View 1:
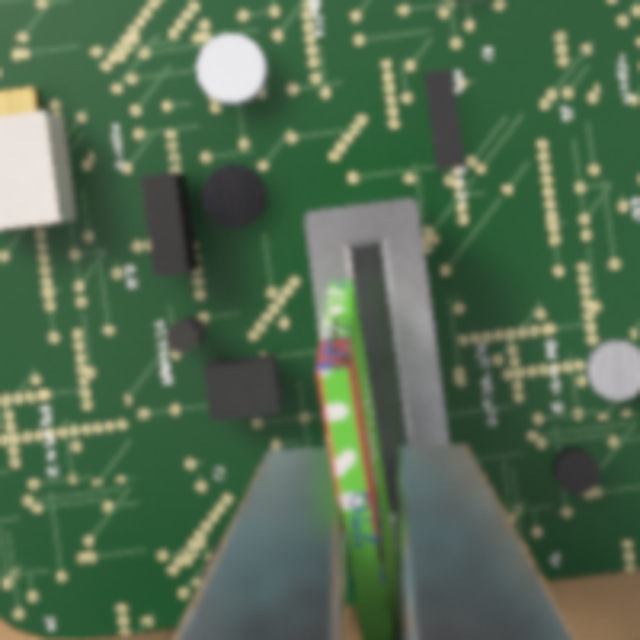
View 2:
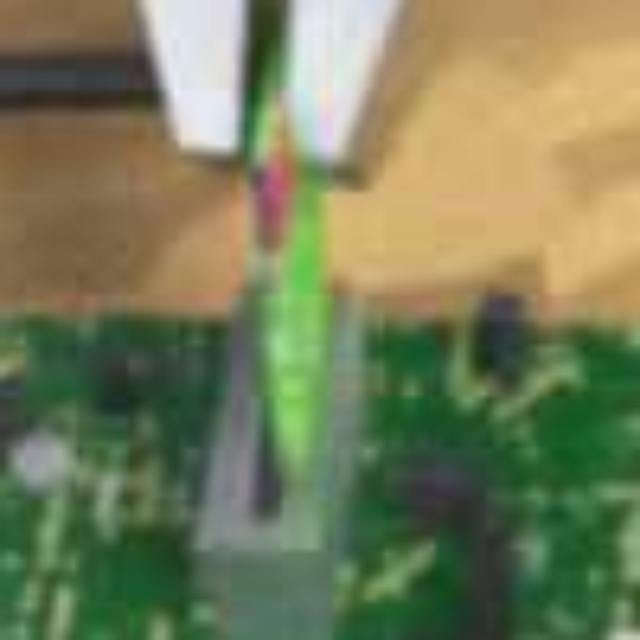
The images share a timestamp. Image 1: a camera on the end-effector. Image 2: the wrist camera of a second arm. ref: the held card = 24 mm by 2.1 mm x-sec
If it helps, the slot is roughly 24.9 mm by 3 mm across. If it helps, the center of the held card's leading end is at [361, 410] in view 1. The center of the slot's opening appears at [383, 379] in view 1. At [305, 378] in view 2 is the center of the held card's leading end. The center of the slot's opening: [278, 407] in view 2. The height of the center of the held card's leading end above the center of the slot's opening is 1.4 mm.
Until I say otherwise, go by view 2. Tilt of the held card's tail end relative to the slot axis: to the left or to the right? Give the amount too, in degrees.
Right, 1°
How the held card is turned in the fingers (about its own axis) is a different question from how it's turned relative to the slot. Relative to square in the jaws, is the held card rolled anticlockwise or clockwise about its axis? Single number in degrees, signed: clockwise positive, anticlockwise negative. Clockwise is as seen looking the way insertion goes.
-7
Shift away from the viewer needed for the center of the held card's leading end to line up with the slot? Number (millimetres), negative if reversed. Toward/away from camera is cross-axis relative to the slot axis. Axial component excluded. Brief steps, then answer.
Leading end at [305, 378], slot at [278, 407]
Gap along the axis ≈ 1.4 mm
Pushed straight in, it lands at [307, 389]
Its miss has a component of 14.4 px away from the viewer
Scale that way ≈ 8.3 px/mm
Offset = 14.4 / 8.3 = 1.7 mm
=> -1.7
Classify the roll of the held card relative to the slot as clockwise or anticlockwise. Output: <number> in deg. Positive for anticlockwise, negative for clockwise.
1
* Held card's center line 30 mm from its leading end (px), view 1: [362, 538]
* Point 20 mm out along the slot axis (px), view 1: [385, 419]
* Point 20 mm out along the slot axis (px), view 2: [255, 242]
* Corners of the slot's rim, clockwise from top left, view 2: [278, 306], [311, 306], [279, 516], [244, 515]
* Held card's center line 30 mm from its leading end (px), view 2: [279, 95]
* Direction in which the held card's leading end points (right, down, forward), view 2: [0.00, 0.76, 0.65]
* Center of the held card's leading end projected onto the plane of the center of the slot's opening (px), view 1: [361, 407]
